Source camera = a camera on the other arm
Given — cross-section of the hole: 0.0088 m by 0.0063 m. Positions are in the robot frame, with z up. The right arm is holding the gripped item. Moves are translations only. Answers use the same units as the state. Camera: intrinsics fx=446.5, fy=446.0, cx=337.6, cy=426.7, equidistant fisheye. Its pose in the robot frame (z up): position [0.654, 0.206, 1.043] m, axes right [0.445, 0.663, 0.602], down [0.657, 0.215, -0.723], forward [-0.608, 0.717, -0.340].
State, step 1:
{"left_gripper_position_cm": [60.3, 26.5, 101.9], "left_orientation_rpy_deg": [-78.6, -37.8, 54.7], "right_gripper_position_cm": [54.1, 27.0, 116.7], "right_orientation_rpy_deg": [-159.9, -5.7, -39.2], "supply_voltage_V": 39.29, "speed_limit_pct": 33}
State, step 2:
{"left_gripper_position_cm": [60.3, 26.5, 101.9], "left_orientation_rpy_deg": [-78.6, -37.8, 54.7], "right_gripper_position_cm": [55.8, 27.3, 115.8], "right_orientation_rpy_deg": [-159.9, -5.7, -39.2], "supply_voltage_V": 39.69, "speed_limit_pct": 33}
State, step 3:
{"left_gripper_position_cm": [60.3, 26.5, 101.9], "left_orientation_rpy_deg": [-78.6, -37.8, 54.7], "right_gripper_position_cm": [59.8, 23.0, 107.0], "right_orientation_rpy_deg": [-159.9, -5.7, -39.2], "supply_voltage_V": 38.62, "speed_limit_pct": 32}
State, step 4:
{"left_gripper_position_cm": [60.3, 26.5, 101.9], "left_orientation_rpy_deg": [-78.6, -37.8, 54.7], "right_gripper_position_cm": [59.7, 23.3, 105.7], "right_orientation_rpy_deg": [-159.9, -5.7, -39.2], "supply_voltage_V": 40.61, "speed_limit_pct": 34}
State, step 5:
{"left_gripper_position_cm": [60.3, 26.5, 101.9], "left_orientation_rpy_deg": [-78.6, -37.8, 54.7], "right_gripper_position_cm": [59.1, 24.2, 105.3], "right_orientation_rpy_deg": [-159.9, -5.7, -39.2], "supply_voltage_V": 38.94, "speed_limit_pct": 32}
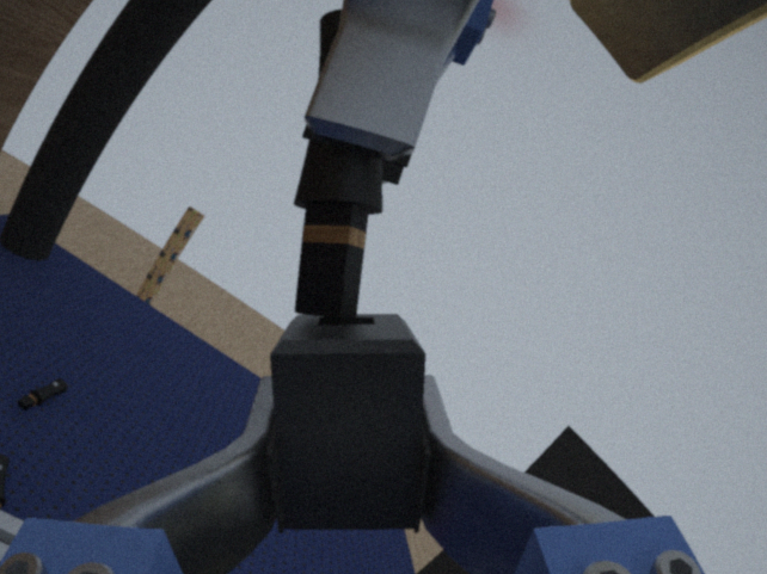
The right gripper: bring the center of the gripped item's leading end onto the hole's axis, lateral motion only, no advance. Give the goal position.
[59.2, 24.4, 105.5]

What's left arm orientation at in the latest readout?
[-78.6, -37.8, 54.7]
